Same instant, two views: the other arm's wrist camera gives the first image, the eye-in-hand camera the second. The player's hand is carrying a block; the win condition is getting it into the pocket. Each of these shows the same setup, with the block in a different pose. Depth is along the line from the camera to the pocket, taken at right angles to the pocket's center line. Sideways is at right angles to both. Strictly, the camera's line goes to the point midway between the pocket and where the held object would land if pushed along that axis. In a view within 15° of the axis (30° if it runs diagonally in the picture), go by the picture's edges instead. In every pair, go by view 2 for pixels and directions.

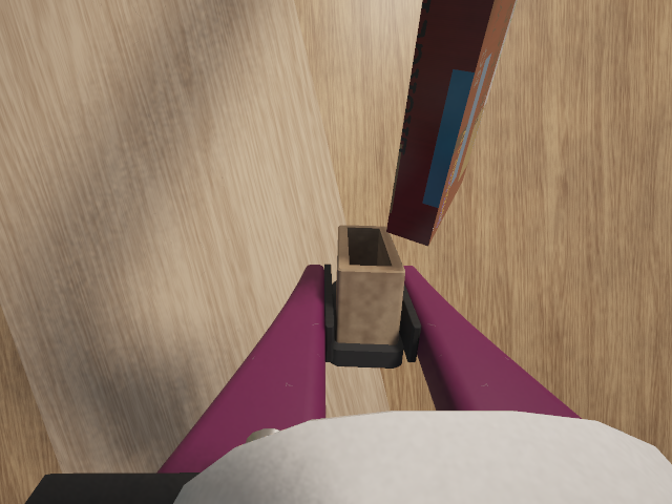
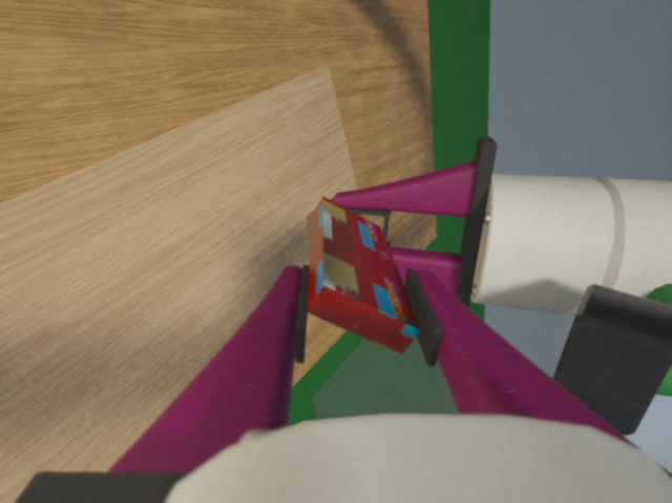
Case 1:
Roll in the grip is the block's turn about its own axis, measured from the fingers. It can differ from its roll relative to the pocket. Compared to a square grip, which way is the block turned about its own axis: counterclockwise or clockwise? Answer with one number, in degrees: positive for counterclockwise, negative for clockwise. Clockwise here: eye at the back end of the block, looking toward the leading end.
-27
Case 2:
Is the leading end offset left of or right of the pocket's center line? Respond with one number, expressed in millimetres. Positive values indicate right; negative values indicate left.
8.0
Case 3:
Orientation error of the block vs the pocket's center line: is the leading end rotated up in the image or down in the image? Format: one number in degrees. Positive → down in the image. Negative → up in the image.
-1
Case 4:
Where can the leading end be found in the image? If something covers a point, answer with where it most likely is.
[346, 220]
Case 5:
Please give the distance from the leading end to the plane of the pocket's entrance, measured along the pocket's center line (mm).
13.0 mm

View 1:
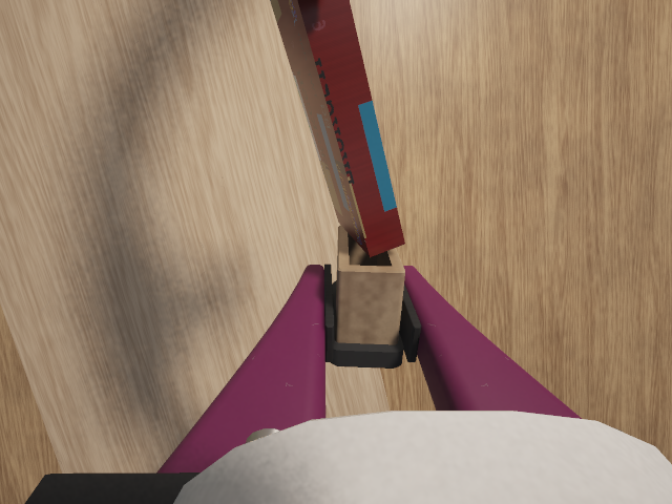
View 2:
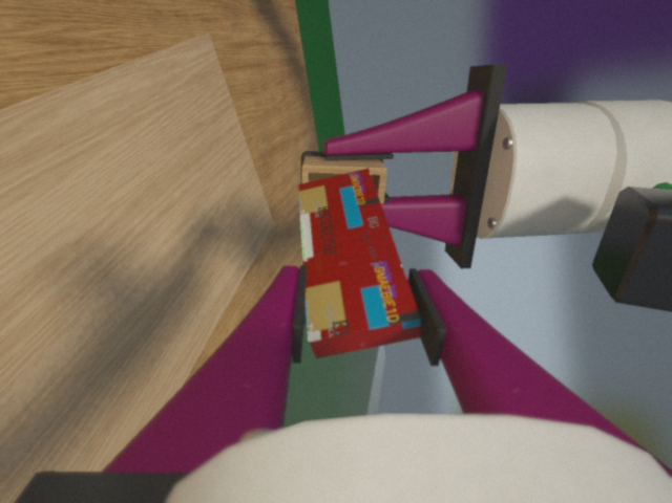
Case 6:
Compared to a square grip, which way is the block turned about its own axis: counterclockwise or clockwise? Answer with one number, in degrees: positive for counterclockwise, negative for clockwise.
14
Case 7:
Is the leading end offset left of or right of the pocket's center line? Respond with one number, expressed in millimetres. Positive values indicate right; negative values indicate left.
-3.4
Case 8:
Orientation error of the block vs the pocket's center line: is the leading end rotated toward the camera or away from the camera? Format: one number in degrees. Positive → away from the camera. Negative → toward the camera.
-19
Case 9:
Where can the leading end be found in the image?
[335, 185]
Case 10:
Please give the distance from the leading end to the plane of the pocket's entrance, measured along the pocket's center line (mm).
2.2 mm

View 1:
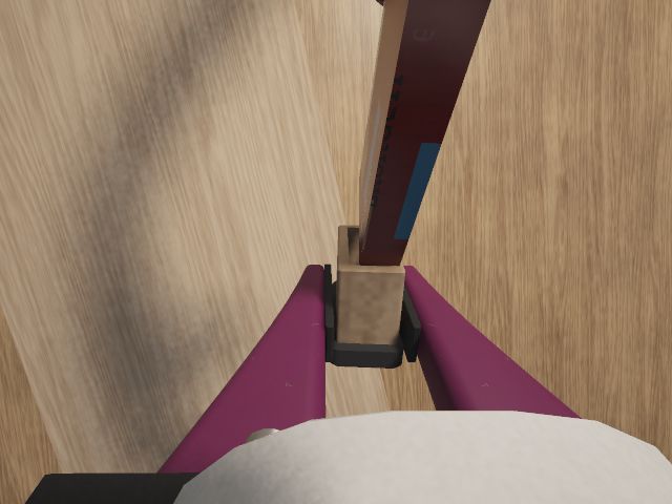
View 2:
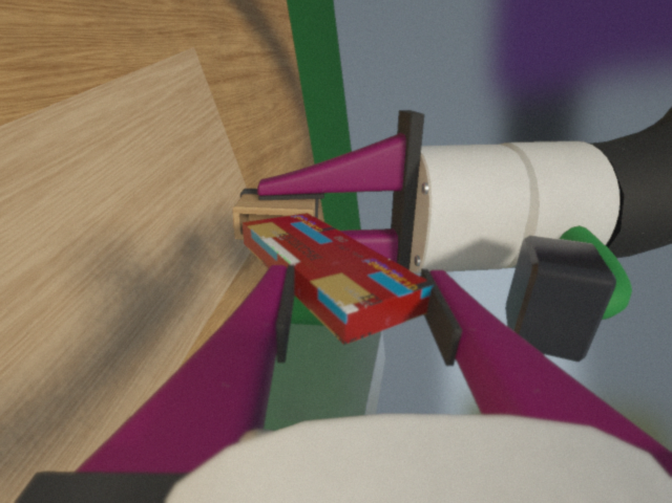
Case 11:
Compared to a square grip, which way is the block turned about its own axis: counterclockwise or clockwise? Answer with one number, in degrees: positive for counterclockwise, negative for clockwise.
1
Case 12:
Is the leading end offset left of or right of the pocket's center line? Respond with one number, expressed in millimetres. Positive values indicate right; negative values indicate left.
1.7
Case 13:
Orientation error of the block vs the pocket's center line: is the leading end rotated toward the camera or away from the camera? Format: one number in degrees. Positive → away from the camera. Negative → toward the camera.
14
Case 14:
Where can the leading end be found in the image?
[276, 227]
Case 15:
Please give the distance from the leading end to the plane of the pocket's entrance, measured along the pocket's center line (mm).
7.8 mm

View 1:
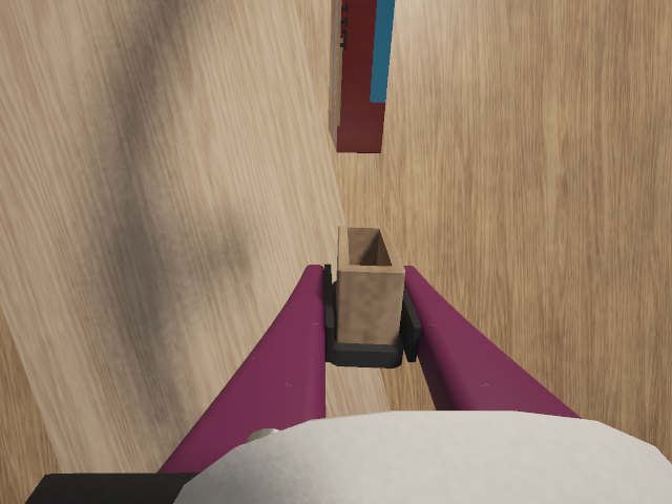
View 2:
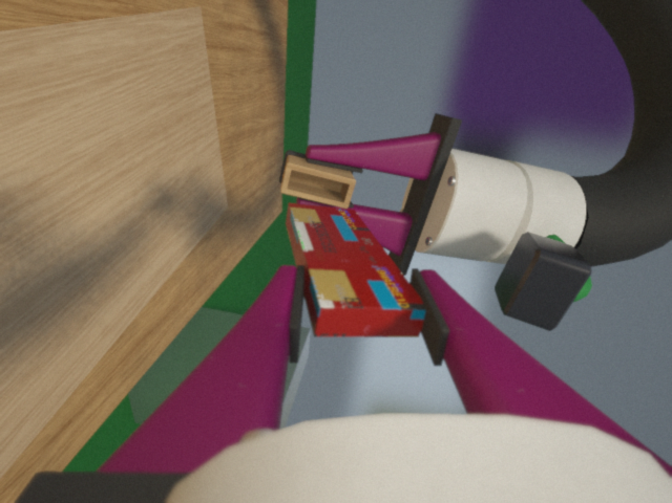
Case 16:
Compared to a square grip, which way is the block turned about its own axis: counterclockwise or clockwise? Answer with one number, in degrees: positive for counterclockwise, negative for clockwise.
-8
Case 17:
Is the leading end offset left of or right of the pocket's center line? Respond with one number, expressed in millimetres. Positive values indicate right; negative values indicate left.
-1.7
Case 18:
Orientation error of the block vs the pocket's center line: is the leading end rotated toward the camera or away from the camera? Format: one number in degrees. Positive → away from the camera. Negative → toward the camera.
-3
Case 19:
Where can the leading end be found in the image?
[320, 216]
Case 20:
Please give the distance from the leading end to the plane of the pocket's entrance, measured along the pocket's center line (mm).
27.2 mm

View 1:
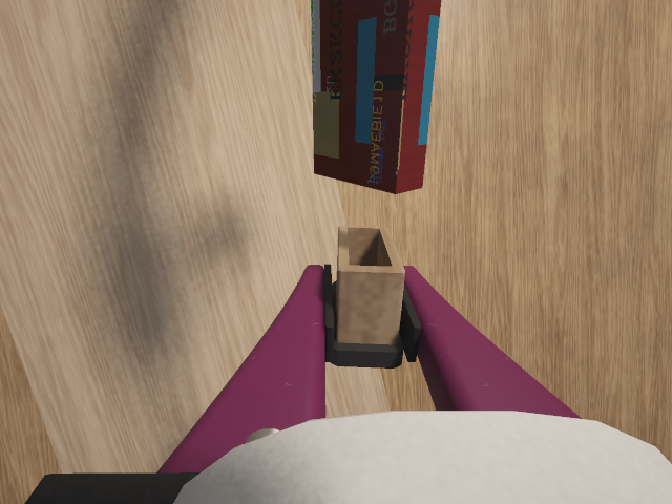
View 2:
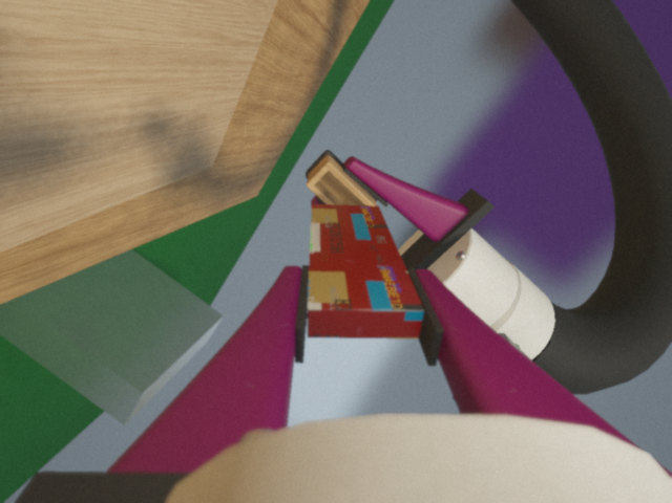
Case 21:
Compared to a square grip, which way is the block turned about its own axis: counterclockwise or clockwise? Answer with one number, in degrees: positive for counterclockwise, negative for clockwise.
0
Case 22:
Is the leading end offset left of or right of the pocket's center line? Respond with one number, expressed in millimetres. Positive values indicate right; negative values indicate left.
-0.9
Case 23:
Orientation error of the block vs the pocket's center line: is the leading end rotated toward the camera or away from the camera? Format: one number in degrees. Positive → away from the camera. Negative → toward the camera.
-3
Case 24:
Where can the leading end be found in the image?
[344, 214]
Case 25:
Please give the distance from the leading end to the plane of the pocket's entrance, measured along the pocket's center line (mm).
17.3 mm

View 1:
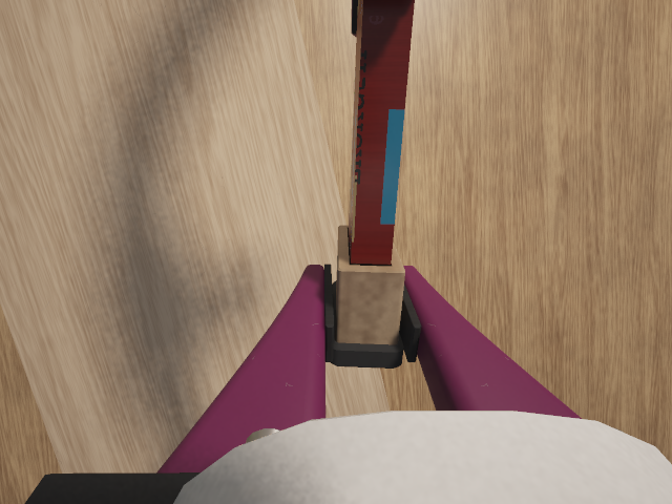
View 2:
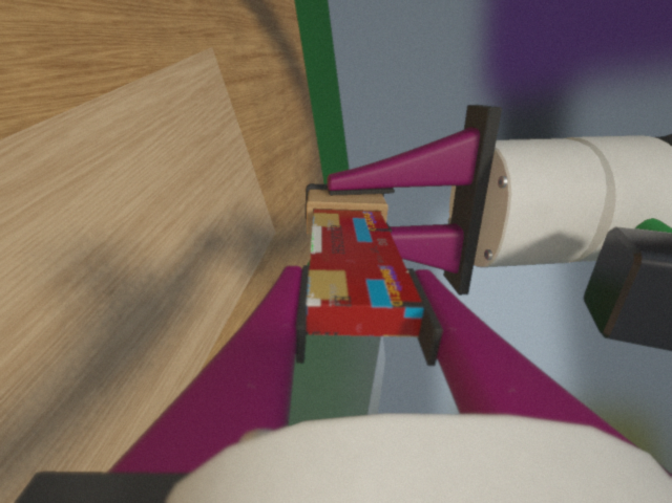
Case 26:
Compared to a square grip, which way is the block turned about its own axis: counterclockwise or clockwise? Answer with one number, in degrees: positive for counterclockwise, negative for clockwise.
0
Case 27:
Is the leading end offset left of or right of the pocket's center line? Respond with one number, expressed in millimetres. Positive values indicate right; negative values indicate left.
0.0
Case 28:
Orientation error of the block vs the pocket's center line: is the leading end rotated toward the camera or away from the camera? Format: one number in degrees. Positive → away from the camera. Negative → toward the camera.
0
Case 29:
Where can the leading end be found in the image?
[346, 220]
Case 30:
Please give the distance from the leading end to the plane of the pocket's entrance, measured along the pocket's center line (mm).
0.1 mm
